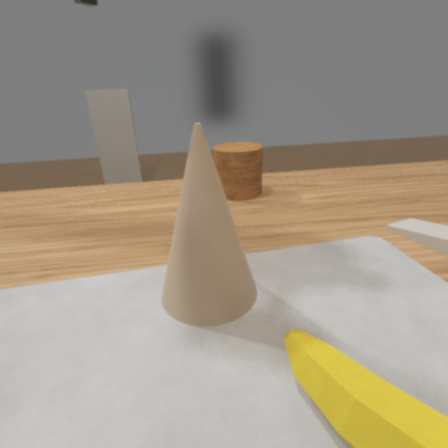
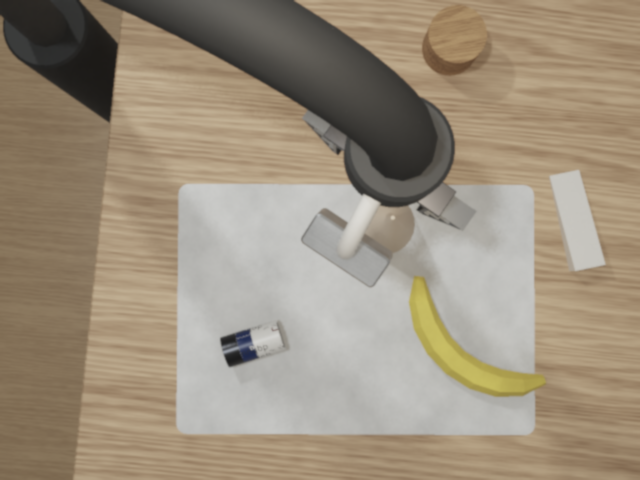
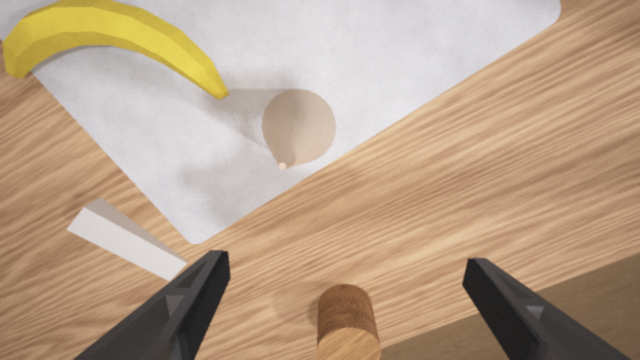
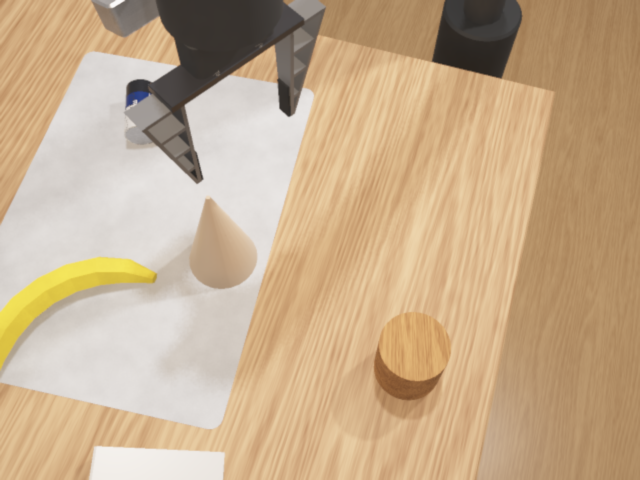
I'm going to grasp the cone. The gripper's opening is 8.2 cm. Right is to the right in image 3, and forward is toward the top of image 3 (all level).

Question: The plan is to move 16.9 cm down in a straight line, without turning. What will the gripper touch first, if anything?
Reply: The cone
